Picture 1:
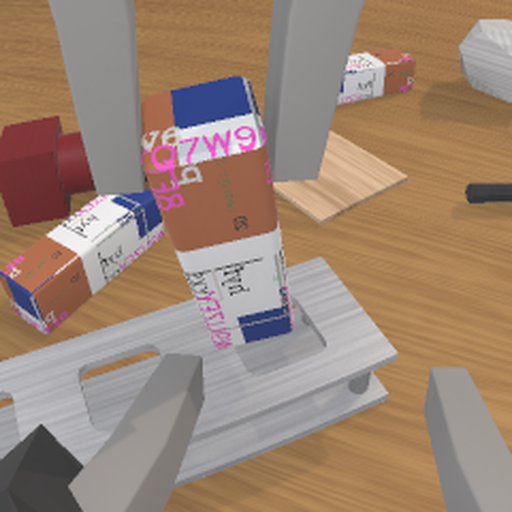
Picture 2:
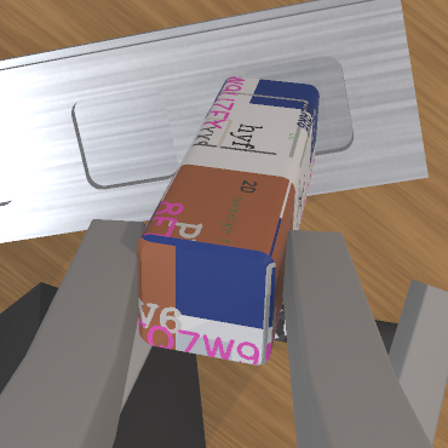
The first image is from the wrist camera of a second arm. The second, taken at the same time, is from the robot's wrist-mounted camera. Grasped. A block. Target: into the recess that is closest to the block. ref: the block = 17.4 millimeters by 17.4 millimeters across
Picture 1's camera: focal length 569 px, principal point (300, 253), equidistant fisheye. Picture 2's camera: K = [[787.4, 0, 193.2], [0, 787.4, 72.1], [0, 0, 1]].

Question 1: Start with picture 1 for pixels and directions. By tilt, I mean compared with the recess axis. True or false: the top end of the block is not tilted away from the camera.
True
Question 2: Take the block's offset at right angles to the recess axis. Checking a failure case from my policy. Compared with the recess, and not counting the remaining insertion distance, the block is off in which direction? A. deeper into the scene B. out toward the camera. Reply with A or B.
B
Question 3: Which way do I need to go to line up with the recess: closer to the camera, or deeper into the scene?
Deeper into the scene.
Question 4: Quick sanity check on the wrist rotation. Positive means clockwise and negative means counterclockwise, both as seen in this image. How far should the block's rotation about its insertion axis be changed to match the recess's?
-14°
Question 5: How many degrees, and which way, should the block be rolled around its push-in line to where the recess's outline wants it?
14° counterclockwise.
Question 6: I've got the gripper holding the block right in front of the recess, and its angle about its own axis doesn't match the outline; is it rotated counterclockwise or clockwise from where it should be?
It's rotated 14° clockwise from where it should be.
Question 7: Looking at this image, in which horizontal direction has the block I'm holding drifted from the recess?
To the left.
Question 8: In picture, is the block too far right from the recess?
No
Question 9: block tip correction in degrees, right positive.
-6
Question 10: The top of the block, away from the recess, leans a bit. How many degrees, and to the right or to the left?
6° to the left
